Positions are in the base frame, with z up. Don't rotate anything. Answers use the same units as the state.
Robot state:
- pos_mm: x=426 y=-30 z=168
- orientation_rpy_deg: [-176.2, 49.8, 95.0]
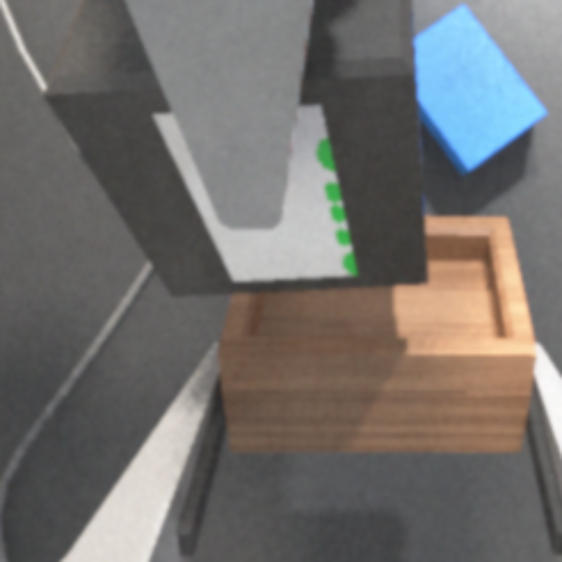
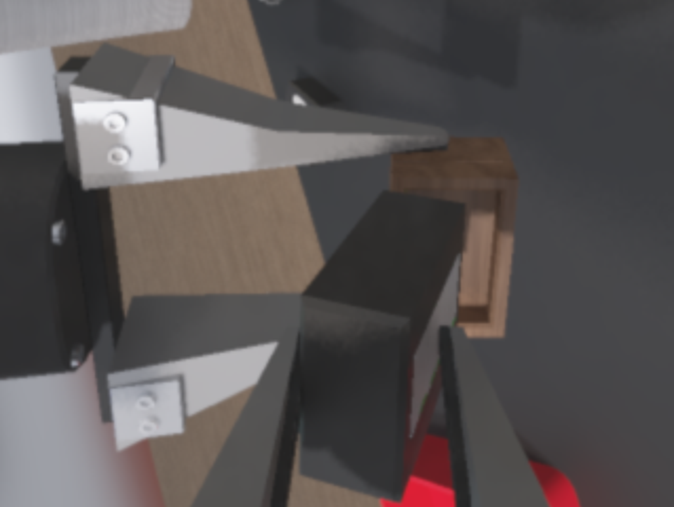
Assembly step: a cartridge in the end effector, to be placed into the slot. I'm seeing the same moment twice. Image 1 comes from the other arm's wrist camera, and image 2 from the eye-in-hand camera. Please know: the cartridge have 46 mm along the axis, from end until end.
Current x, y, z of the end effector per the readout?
x=426 y=-30 z=168

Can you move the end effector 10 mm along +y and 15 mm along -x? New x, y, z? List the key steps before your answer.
Now at x=426 y=-30 z=168
Move by x=-15 y=10 z=0
x: 426 - 15 = 411
y: -30 + 10 = -20
z: 168 + 0 = 168
Answer: x=411 y=-20 z=168
